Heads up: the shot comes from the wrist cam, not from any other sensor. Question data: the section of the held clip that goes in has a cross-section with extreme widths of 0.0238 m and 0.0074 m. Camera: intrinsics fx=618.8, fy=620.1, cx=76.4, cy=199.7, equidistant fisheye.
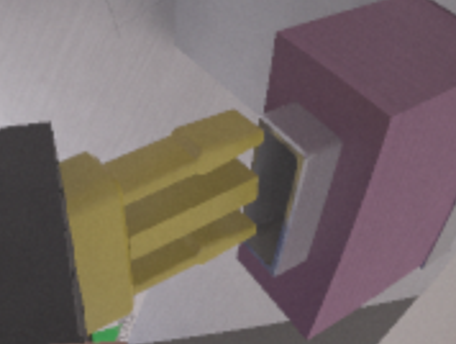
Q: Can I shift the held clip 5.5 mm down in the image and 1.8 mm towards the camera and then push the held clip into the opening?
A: Not yet. Roll the held clip 5.1° clockwise, as seen from its rear end. Then make that move, and guide it straight in.

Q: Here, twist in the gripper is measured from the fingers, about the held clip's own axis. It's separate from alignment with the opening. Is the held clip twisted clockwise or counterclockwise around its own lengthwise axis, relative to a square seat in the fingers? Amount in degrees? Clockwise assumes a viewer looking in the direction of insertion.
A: 0.0°

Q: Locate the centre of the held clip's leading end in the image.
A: (245, 174)

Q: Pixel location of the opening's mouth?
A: (267, 202)

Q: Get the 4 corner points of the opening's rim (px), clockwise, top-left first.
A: (262, 125), (299, 158), (270, 269), (241, 236)

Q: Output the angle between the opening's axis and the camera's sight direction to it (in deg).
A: 57.9°

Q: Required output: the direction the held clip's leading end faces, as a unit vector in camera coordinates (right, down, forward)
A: [0.89, -0.39, 0.25]

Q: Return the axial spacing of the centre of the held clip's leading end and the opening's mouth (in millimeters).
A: 0.5 mm

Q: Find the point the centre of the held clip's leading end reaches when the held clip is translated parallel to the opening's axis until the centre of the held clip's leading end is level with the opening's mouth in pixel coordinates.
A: (247, 173)

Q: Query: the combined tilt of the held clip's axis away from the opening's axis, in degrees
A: 2.1°
